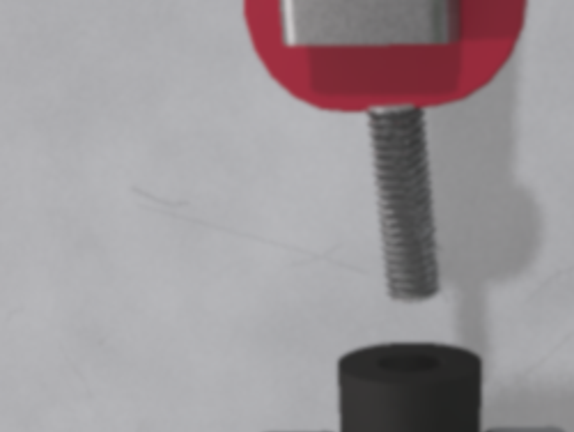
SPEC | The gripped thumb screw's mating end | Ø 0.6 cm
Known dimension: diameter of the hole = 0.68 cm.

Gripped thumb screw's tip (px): [414, 293]
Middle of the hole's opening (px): [409, 361]
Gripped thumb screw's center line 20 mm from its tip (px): [393, 96]
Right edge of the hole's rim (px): [441, 361]
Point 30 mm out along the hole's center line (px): [405, 53]
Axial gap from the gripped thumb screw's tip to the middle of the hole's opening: 0.63 cm
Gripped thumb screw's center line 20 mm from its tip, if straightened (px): [411, 93]
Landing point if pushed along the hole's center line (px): [414, 351]

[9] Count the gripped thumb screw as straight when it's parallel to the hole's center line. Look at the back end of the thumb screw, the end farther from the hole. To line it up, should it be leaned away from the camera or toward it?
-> Away

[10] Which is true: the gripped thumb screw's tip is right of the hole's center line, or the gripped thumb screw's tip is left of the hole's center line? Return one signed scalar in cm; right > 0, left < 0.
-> 0.05

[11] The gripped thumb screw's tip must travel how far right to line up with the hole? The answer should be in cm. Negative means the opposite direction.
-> -0.05

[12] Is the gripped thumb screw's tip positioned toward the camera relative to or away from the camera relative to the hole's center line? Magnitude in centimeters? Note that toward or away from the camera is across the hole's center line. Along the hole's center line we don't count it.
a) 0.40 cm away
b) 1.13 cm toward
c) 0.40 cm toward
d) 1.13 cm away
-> a
